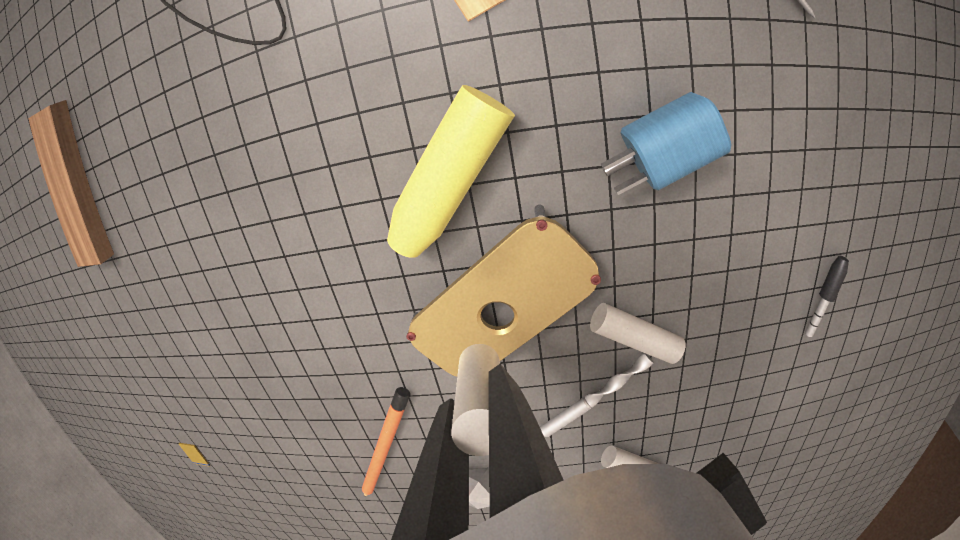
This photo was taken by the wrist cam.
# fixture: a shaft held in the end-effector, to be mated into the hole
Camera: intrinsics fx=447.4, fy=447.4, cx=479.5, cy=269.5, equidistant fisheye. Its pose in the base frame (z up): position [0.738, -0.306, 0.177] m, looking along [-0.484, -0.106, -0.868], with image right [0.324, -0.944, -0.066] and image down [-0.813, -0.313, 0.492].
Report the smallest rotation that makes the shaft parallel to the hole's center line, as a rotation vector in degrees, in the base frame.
[3, -19, 0]

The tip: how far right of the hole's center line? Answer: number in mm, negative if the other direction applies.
-6.6

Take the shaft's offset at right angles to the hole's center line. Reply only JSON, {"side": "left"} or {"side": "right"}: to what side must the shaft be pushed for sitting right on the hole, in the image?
{"side": "right"}

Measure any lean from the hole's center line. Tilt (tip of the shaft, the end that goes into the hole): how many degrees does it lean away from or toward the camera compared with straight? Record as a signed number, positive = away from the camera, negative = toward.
19°

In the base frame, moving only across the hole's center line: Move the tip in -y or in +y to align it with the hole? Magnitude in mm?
-y, 8.9 mm

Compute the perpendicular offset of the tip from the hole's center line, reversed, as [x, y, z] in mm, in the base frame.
[-7.0, -8.9, 0.0]

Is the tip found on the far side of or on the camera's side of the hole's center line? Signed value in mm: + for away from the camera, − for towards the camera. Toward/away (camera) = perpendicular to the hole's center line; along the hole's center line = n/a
-9.2

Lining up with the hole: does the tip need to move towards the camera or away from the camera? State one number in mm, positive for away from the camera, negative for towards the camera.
9.2

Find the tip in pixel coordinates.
(479, 362)

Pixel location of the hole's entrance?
(497, 318)

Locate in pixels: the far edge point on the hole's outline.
(496, 332)

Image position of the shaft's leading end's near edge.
(480, 343)

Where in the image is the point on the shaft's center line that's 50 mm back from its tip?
(479, 422)

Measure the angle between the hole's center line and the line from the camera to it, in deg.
36 deg

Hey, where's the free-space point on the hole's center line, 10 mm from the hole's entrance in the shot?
(496, 330)

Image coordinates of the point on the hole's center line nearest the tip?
(493, 379)

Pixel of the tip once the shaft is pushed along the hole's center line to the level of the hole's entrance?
(485, 302)
